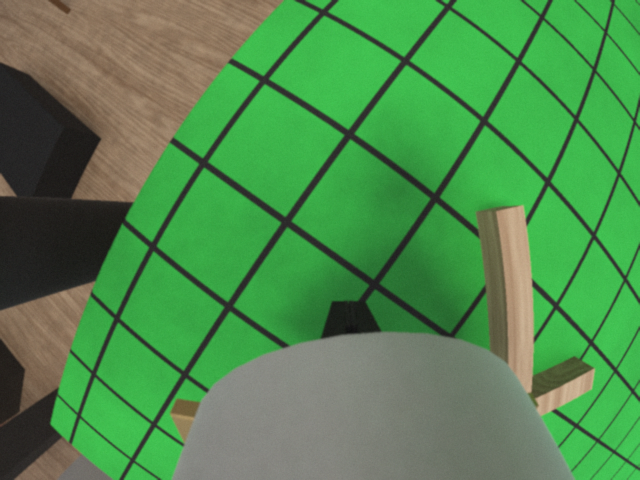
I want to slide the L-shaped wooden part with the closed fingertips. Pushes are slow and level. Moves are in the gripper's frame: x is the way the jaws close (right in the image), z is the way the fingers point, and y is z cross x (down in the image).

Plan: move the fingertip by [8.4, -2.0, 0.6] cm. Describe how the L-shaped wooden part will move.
It slides, and turns clockwise by about 15° (seen from above).
